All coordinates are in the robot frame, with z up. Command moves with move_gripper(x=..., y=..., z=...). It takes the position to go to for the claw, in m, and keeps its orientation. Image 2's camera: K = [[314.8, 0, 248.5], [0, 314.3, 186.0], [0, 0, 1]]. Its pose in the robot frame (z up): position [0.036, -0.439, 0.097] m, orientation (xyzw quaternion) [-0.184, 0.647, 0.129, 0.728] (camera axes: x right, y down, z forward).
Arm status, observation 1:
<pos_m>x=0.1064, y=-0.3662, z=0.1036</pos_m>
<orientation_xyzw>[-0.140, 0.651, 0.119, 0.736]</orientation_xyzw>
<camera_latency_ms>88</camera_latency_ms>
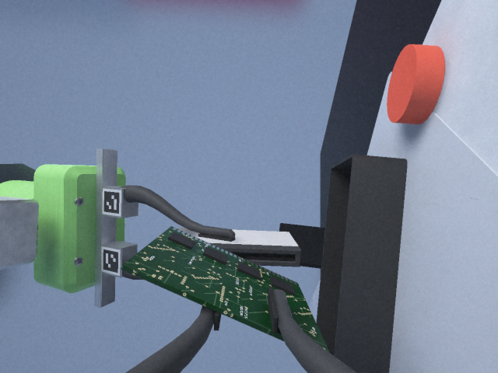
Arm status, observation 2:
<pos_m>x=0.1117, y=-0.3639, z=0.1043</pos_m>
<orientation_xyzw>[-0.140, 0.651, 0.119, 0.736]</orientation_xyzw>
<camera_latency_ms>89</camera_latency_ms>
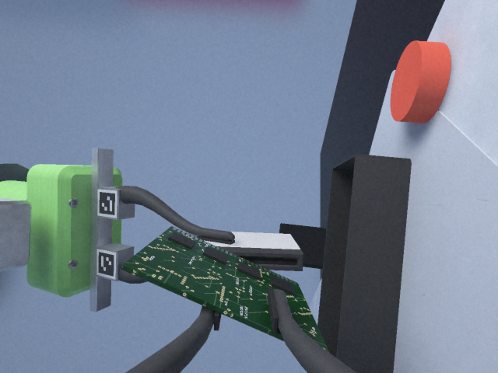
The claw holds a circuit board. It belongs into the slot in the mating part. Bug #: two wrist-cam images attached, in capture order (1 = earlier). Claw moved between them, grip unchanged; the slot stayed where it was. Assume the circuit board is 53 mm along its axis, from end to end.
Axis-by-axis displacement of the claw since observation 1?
x=0.0053, y=0.0023, z=0.0007

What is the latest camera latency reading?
89 ms
